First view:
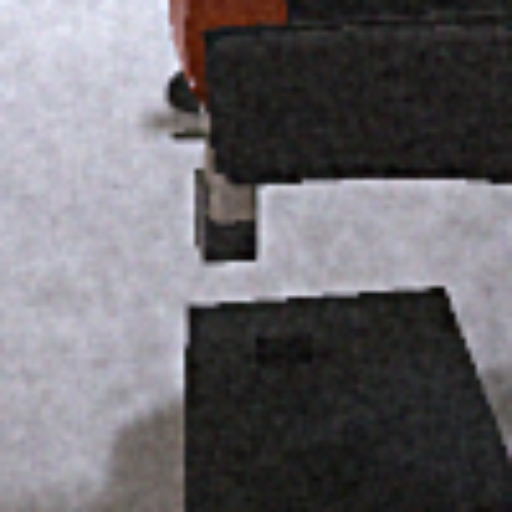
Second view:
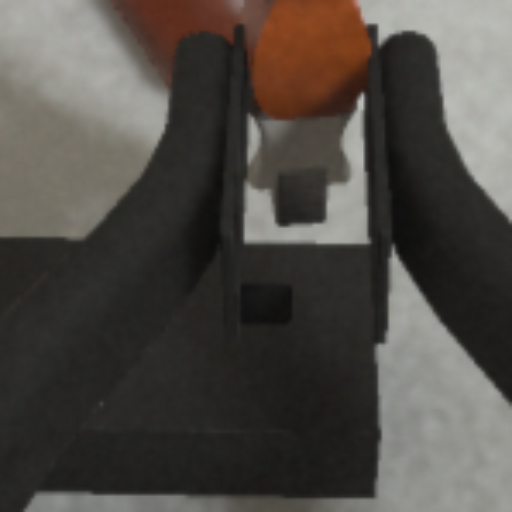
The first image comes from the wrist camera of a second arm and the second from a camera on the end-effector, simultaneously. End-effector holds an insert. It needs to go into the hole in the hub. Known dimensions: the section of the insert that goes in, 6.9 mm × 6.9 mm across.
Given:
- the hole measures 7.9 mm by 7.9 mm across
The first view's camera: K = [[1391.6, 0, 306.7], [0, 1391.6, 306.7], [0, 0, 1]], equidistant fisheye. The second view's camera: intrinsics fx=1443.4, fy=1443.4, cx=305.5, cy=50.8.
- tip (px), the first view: (226, 251)
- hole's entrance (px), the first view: (287, 349)
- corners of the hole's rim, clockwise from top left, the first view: (254, 337), (316, 333), (321, 362), (256, 366)
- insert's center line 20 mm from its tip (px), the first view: (225, 95)
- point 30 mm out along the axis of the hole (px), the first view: (273, 118)
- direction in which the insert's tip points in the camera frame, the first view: [-0.02, 0.91, 0.42]
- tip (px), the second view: (297, 207)
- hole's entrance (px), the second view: (263, 303)
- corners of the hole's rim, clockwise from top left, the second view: (235, 282), (291, 283), (291, 324), (233, 323)
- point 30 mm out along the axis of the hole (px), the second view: (265, 133)
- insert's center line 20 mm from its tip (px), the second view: (303, 98)
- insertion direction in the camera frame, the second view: [-0.03, 0.81, 0.58]
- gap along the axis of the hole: 11.8 mm
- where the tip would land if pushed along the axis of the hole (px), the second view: (295, 270)
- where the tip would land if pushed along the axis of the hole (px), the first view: (233, 337)
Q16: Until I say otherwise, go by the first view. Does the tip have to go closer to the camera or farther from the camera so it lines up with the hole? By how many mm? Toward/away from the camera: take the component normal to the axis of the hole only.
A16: 4.4 mm closer
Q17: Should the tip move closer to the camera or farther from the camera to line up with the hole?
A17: closer
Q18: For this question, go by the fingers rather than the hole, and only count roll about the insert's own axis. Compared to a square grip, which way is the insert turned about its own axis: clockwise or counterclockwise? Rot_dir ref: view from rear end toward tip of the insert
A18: counterclockwise
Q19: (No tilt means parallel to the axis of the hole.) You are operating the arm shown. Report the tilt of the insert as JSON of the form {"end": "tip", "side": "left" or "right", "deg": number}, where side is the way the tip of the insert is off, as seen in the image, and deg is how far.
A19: {"end": "tip", "side": "left", "deg": 4}
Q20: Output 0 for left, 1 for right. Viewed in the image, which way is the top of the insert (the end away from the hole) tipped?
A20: 1
